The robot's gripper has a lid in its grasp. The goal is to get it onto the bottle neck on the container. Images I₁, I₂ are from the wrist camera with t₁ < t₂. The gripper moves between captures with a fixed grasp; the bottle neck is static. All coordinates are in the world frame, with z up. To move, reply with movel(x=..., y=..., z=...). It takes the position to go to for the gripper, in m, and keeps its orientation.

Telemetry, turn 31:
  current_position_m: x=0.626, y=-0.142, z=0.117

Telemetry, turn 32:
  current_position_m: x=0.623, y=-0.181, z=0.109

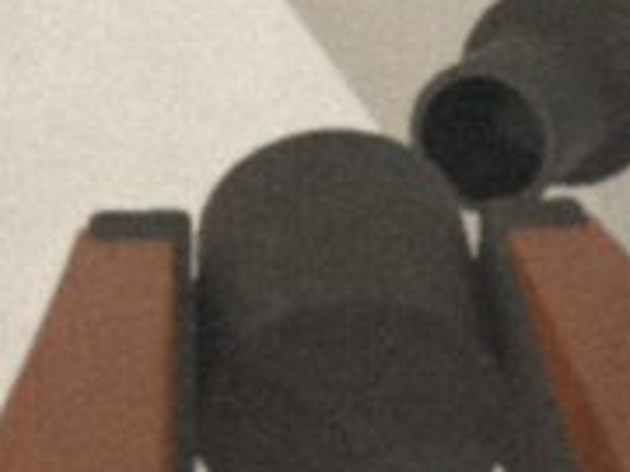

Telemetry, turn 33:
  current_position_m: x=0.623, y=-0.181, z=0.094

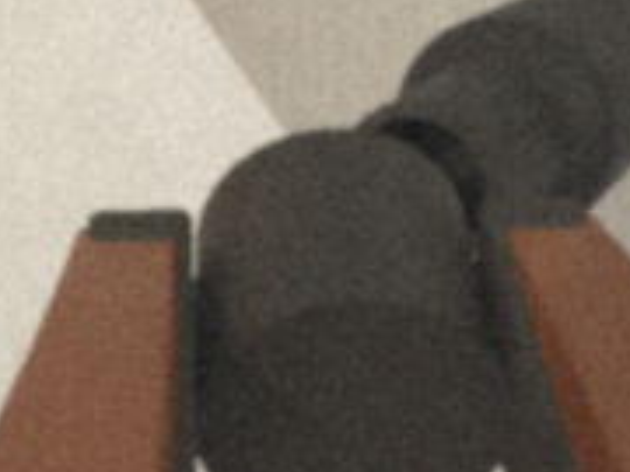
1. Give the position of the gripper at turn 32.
x=0.623, y=-0.181, z=0.109
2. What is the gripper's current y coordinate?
-0.181 m
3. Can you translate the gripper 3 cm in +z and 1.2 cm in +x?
movel(x=0.635, y=-0.181, z=0.124)
